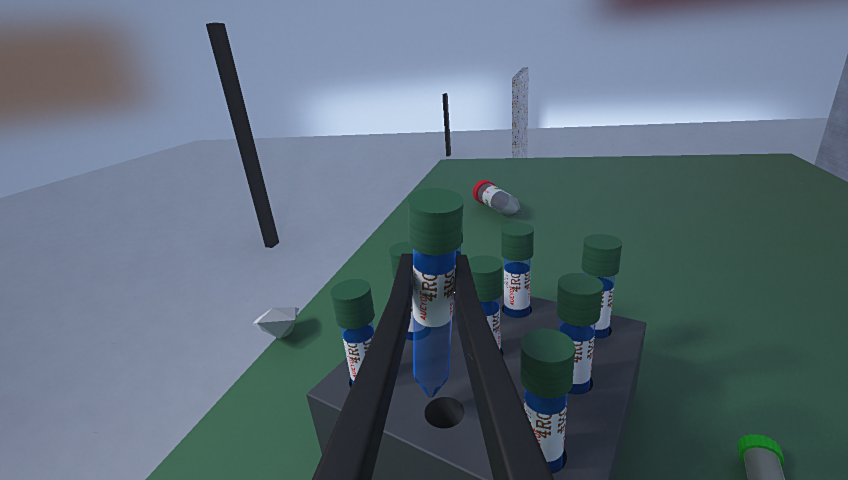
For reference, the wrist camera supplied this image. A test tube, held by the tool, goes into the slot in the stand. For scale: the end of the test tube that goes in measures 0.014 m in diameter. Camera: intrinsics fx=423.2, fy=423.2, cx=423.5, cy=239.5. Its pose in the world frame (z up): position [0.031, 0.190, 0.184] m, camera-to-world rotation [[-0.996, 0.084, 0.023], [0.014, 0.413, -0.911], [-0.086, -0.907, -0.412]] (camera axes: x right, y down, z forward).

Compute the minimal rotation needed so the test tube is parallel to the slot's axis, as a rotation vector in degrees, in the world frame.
[8, 5, 0]
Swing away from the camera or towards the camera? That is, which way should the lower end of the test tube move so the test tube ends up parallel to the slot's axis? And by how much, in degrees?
8° towards
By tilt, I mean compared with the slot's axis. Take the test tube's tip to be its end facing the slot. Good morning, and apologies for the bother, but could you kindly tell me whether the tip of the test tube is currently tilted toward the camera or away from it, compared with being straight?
Away
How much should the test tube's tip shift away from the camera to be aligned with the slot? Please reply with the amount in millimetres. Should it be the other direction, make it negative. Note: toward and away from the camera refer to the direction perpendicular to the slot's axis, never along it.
-1.6
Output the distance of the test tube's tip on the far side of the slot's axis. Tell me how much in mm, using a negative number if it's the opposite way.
1.6
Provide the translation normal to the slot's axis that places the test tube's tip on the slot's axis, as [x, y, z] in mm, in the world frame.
[-5.0, 1.4, 0.0]
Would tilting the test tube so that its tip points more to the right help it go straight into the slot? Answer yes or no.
yes
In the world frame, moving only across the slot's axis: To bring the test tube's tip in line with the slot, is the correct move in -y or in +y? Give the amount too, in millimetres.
1.4 mm +y
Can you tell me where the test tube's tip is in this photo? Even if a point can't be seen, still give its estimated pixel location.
[430, 393]
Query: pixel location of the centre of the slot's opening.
[444, 412]
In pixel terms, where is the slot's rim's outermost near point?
[446, 428]
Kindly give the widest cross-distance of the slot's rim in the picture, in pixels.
40
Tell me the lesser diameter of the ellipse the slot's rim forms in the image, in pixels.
31
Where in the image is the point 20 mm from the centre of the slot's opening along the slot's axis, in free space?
[441, 375]
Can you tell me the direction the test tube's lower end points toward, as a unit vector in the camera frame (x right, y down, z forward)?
[-0.01, 0.85, 0.53]
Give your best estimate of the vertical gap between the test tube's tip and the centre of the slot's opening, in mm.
9.1
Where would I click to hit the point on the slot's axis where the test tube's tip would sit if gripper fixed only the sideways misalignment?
[442, 395]
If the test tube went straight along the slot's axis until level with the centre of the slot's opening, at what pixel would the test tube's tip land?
[432, 410]
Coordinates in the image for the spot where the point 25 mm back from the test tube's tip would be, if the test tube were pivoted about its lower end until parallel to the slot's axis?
[425, 345]
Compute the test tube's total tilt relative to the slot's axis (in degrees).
9
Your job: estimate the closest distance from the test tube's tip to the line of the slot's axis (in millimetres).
5.2
